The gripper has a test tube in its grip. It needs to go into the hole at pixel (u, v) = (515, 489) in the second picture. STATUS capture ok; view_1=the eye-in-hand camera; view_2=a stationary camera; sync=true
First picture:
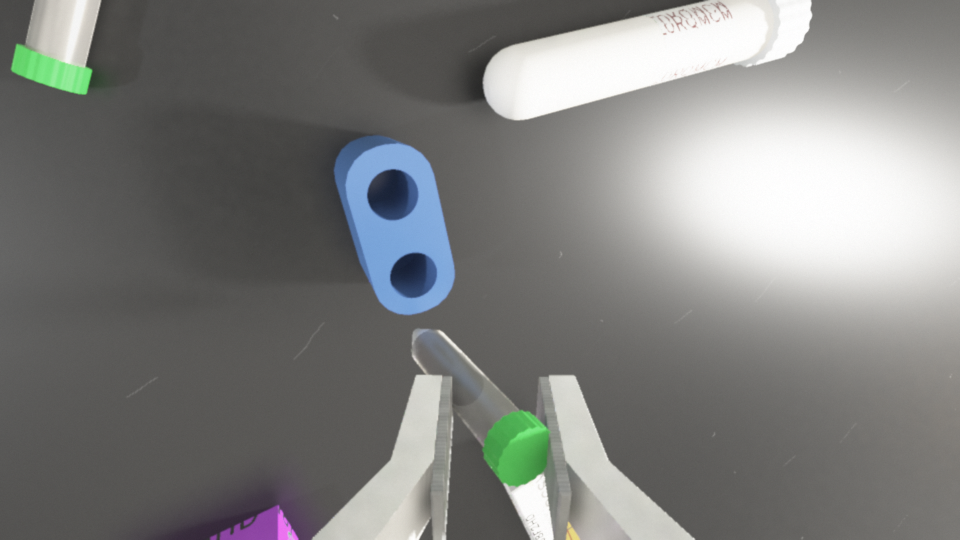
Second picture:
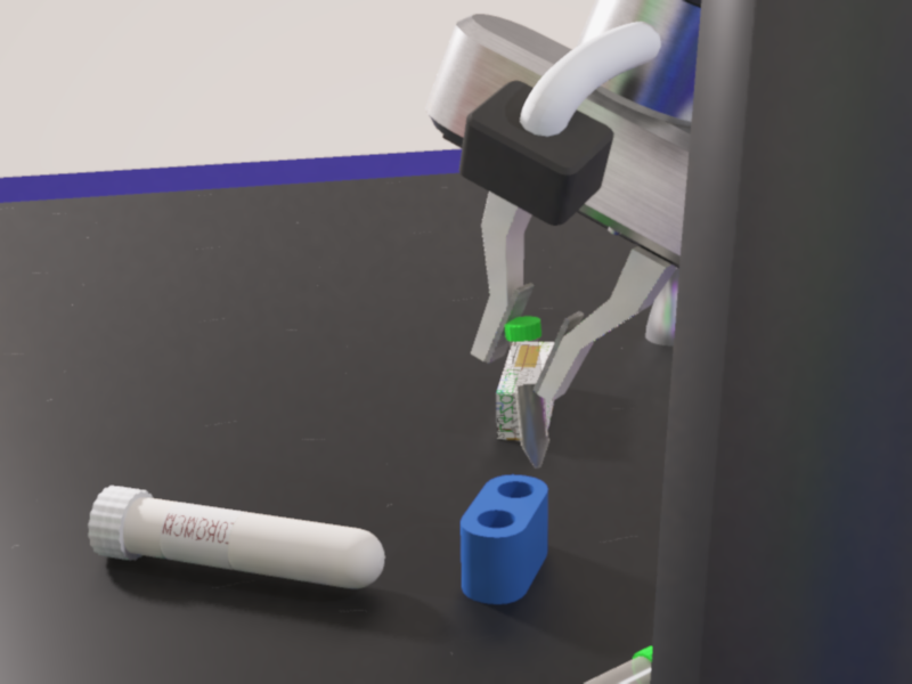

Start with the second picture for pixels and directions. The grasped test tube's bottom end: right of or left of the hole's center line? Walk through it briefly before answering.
Leading end at (537, 466), hole at (515, 489)
Gap along the axis ≈ 2.3 mm
Pushed straight in, it lands at (537, 471)
Its miss has a component of 21.7 px right
Scale that way ≈ 2.51 px/mm
Offset = 21.7 / 2.51 = 8.6 mm
So: right
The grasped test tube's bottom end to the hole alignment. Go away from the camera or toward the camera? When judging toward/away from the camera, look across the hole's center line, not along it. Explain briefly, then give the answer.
The second picture: leading end at (537, 466), hole at (515, 489)
The first picture: leading end at (417, 332), hole at (413, 275)
Let g be the gap along the axis, d the offset away from the second picture's camera, and s the offset to the right in the second picture
s ≈ 8.6 mm
In the second picture it looks 9.2 mm out along the axis: 0.89 g + 0.46 d = 9.2
In the first picture it looks 14.6 mm out along the axis: 0.41 g + 0.91 d - 0.07 s = 14.6
Solving: g = 2.2 mm, d = 15.7 mm
So: toward
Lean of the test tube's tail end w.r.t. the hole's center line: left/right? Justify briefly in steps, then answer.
Leading end at (537, 466)
50 mm back along its center line: (525, 349)
If it were straight, that would be at (537, 351)
The difference has a component of 12.6 px left
At about 2.55 px/mm, that's 12.6 / 2.55 = 4.9 mm
Its tail end leans asin(4.9 / 50) = 6° that way, so its leading end points right
So: left
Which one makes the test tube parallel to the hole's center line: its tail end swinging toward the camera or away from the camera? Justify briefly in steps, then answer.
Leading end at (537, 466)
50 mm back along its center line: (525, 349)
If it were straight, that would be at (537, 351)
The difference has a component of 2.9 px away from the camera
At about 0.92 px/mm, that's 2.9 / 0.92 = 3.2 mm
Its tail end leans asin(3.2 / 50) = 4° that way, so its leading end points toward the camera
So: toward
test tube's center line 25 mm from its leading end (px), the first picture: (451, 371)
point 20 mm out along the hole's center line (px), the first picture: (432, 300)
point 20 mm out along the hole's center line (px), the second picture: (515, 443)
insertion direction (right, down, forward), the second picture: [0.02, 0.93, 0.35]
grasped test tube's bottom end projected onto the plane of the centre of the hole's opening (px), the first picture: (415, 329)
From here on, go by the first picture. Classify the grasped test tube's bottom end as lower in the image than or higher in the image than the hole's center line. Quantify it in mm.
18.0 mm lower
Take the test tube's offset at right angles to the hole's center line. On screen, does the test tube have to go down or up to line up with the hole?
Up
